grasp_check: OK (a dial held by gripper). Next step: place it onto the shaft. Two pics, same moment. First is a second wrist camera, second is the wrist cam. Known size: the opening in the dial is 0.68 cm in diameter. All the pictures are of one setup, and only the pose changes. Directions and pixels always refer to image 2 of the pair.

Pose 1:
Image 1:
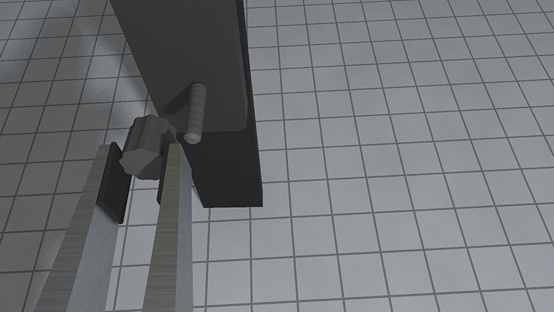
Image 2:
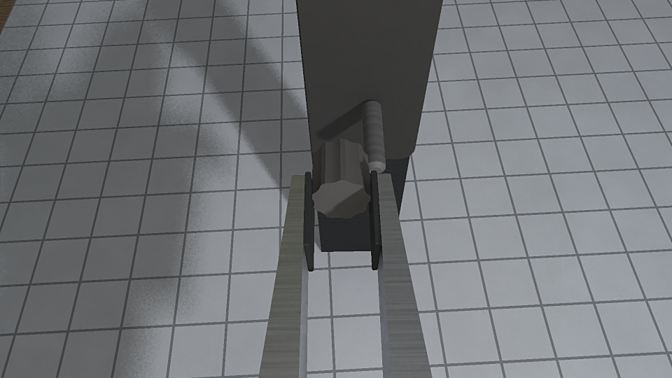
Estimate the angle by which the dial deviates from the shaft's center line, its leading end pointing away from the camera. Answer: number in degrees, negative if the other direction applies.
9
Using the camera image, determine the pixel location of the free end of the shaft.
[375, 171]
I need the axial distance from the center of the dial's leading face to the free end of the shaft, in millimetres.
2.9 mm

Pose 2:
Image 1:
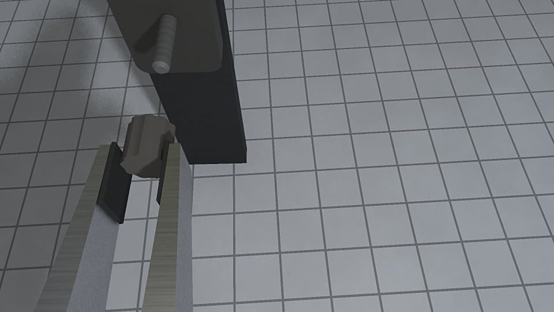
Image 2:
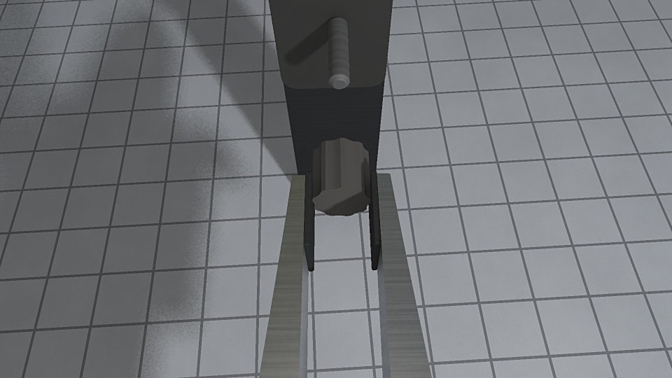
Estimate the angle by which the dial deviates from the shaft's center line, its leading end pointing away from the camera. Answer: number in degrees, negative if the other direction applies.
0
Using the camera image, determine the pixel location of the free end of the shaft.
[339, 84]
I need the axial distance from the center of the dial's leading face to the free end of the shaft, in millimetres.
24.1 mm

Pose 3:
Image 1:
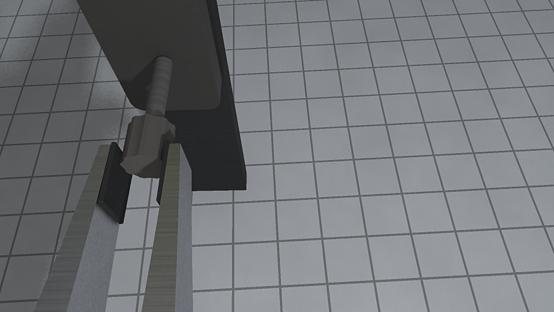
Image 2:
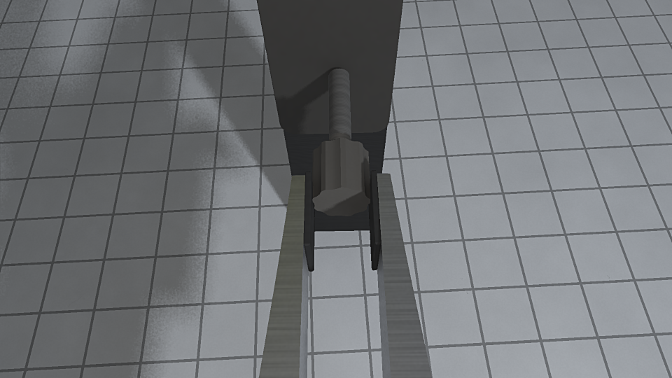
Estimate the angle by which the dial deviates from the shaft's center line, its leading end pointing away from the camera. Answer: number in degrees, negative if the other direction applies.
0
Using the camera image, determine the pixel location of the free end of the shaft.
[340, 143]
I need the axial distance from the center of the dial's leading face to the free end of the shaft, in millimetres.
3.8 mm

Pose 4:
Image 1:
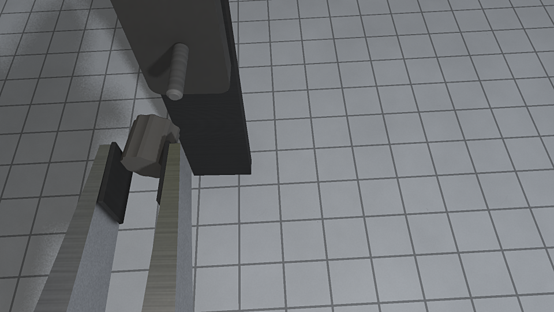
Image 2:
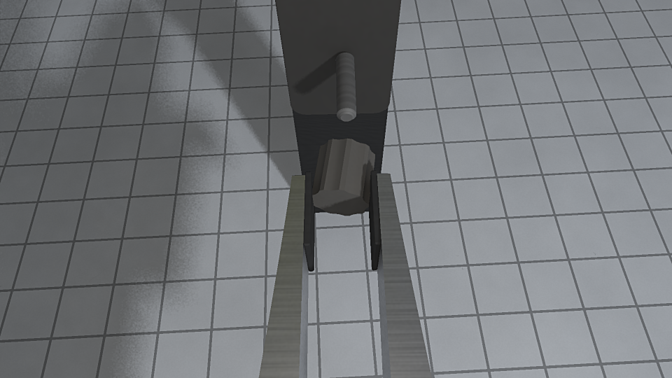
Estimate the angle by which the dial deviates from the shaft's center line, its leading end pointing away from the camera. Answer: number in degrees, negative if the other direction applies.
-4
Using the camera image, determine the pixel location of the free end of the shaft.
[346, 117]
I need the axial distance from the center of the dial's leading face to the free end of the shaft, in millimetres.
22.2 mm

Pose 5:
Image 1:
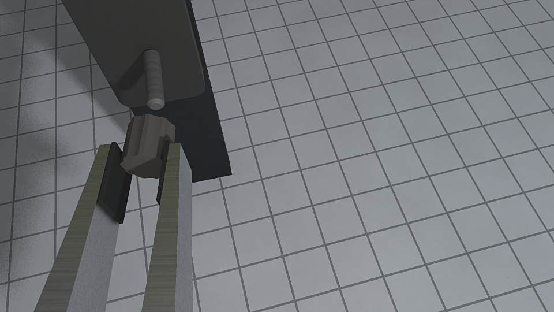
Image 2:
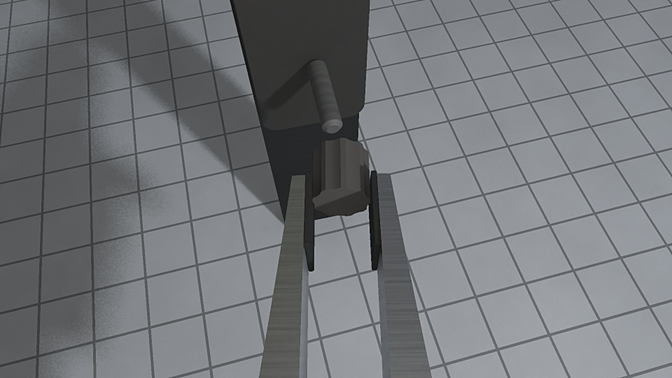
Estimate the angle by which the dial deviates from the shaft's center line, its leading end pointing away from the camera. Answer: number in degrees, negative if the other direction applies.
3
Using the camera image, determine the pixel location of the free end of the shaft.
[333, 129]
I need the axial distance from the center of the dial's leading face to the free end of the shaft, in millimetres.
13.0 mm

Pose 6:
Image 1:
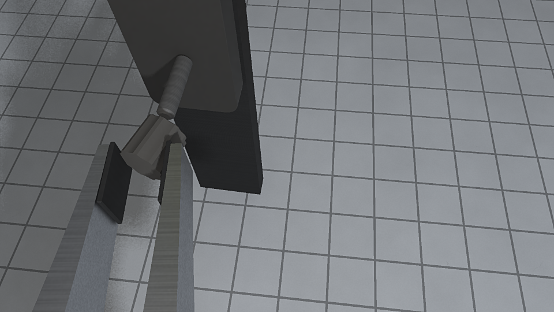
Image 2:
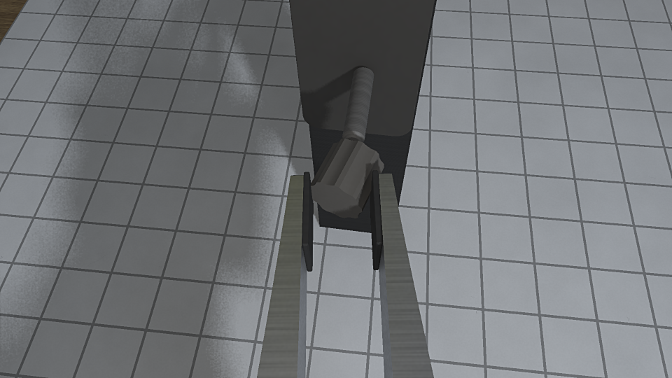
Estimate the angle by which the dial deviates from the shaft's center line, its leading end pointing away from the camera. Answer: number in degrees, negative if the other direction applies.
-1
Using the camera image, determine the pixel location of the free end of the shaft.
[352, 141]
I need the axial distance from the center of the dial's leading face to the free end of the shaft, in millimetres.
4.9 mm
